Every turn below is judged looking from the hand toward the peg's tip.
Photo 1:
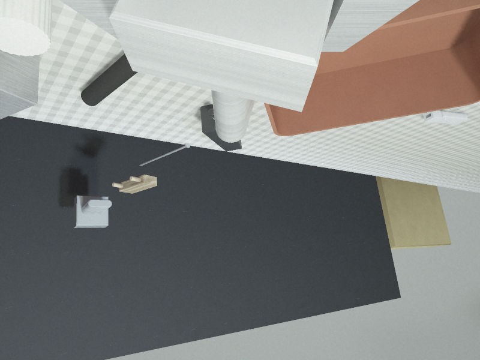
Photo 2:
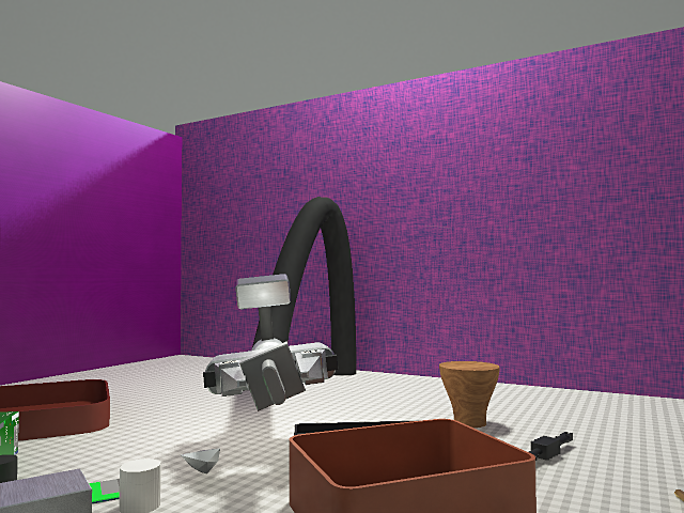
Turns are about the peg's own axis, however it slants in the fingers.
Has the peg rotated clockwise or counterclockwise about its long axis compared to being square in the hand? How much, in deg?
clockwise, 15 degrees
